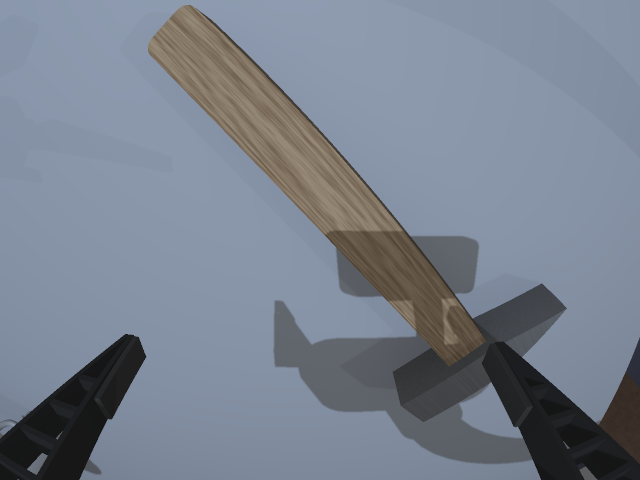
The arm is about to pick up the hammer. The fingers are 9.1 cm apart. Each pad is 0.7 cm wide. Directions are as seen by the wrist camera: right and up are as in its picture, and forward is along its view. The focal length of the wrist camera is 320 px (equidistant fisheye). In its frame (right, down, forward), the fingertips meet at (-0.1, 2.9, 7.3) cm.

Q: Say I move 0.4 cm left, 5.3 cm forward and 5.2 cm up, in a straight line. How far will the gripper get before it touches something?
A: All the way

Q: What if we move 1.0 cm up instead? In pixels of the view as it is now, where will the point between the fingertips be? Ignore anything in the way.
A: (313, 320)

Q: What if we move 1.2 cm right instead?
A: (362, 360)

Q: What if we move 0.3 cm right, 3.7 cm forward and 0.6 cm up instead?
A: (323, 305)

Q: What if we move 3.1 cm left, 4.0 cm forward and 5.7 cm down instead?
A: (242, 445)

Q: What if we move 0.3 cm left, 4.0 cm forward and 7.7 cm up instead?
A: (309, 112)

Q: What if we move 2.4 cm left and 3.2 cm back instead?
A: (162, 420)

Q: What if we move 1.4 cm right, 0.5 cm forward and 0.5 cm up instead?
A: (367, 334)
